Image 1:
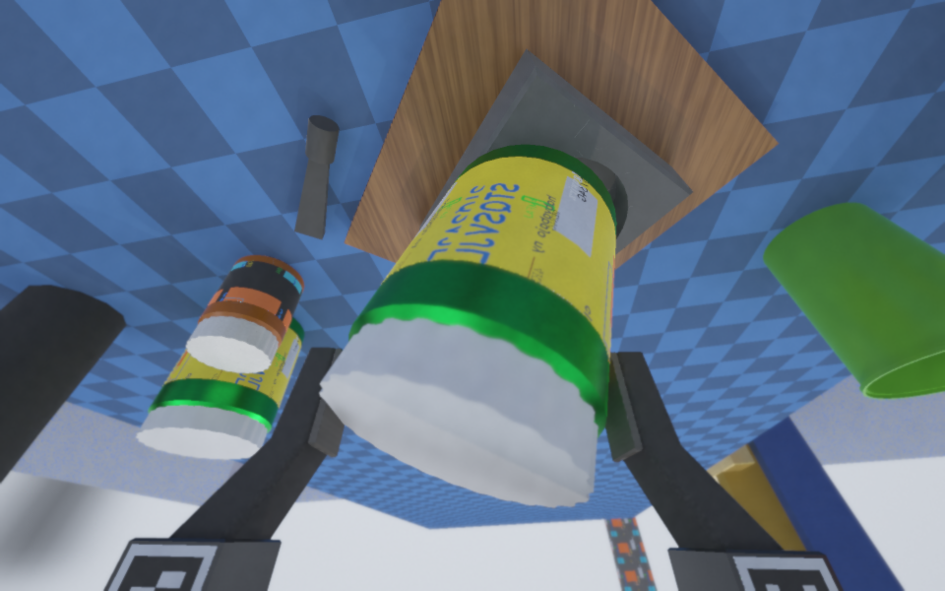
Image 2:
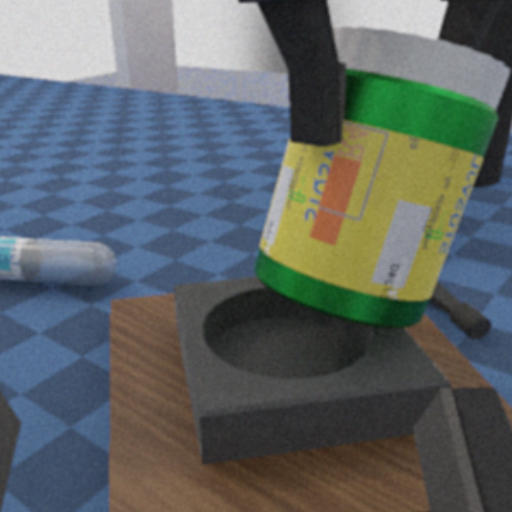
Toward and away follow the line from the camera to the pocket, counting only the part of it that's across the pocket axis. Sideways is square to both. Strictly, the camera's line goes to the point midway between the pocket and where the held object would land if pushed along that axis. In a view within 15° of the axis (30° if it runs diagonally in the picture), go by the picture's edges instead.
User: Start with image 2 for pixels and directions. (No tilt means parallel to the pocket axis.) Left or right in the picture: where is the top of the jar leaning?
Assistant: Right

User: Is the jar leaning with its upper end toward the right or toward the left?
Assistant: Its upper end is leaning toward the right.

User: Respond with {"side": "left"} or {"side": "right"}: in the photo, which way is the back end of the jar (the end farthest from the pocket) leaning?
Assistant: {"side": "right"}

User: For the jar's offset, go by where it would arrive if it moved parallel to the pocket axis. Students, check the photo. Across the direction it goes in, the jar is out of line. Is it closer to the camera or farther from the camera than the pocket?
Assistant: Farther

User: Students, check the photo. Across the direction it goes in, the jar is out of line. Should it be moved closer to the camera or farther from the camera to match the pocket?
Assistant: Closer

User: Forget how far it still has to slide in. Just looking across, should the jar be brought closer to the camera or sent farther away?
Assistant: closer

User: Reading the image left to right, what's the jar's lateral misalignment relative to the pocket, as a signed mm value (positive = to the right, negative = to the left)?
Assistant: +17.8 mm

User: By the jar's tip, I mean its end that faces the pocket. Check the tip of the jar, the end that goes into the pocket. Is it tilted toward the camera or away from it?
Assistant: Toward the camera
